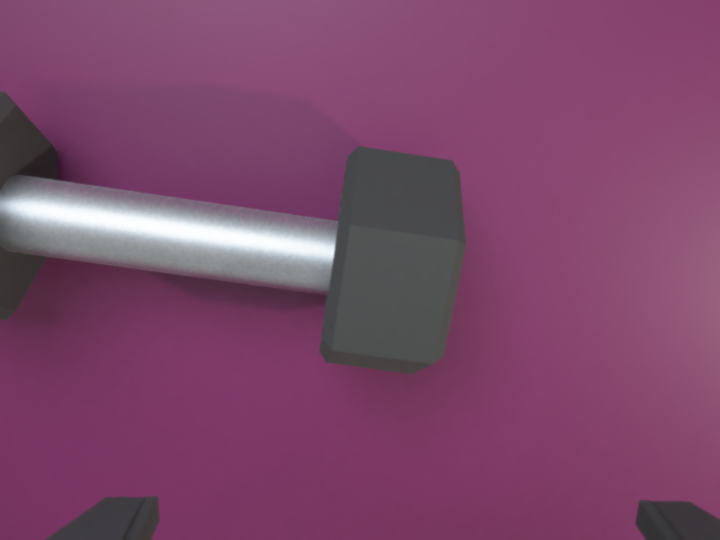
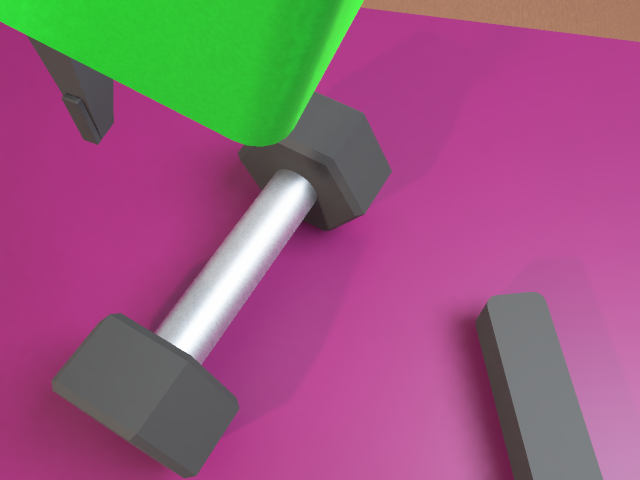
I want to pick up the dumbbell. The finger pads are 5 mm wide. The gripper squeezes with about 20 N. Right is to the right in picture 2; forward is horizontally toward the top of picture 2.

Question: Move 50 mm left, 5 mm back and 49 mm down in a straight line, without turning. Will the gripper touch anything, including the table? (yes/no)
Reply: no
